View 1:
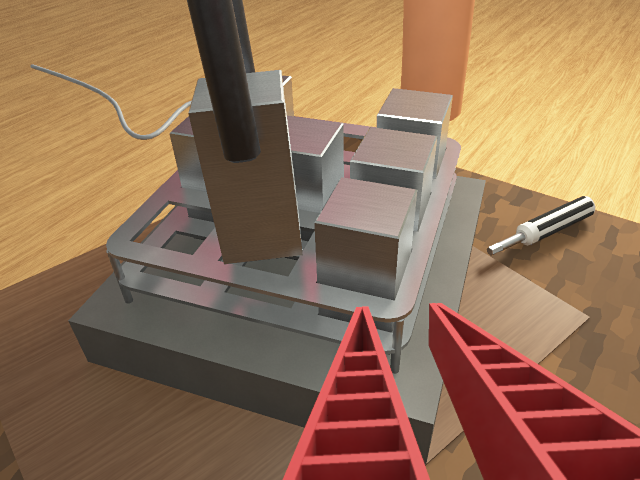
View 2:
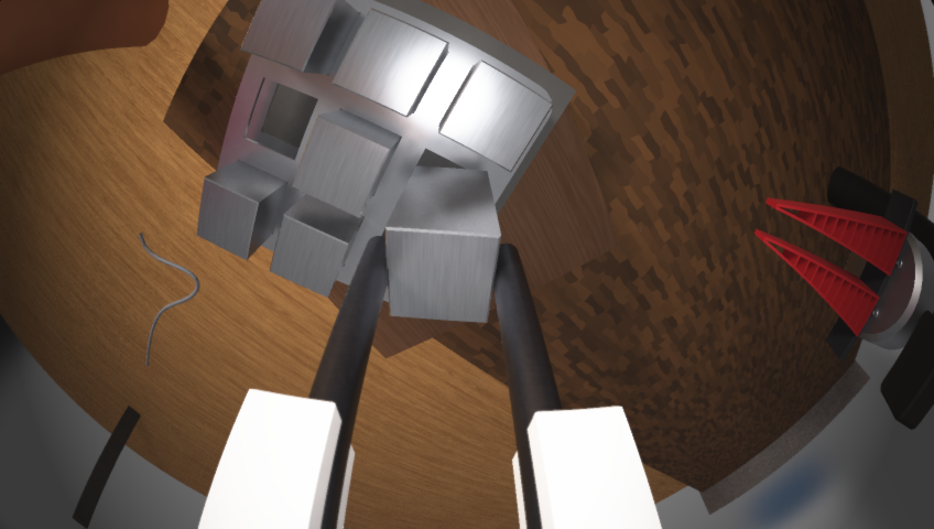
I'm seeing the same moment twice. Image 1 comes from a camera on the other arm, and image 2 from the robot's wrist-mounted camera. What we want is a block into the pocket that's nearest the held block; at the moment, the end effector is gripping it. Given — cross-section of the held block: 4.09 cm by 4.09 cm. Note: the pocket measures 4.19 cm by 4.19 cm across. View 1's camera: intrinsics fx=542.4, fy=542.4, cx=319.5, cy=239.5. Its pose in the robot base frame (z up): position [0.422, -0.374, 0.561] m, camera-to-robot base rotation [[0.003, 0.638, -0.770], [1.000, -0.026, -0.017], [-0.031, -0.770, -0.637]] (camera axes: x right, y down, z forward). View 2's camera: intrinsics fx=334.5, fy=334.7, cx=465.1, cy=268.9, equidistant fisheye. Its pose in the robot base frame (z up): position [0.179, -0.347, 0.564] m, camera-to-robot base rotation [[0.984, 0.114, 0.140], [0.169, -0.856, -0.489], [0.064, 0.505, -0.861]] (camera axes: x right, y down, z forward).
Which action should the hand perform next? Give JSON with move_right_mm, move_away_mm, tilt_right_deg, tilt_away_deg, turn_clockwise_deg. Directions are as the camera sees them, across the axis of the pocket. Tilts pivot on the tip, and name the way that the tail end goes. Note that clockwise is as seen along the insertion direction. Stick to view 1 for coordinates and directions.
{"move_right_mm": 1.9, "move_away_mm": 5.6, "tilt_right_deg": 2, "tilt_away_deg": -4, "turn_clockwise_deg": 25}
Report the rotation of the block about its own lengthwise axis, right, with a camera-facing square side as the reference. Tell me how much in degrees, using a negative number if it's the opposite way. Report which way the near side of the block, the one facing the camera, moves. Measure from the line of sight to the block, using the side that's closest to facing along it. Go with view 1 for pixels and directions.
-5.6
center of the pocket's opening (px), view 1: (267, 244)
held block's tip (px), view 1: (263, 237)
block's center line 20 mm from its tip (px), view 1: (258, 207)
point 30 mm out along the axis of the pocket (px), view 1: (262, 201)
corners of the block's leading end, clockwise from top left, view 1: (229, 221), (297, 214), (301, 255), (225, 264)
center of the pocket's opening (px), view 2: (440, 192)
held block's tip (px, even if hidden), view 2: (449, 200)
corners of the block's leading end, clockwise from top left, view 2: (417, 166), (485, 171), (478, 232), (416, 227)
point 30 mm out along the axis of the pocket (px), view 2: (439, 209)
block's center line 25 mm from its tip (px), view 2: (447, 217)
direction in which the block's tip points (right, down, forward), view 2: [0.00, -0.54, 0.84]
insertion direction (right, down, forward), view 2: [-0.06, -0.50, 0.86]
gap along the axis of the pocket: 9.8 mm
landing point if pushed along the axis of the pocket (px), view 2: (449, 195)
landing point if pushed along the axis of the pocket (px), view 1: (265, 251)
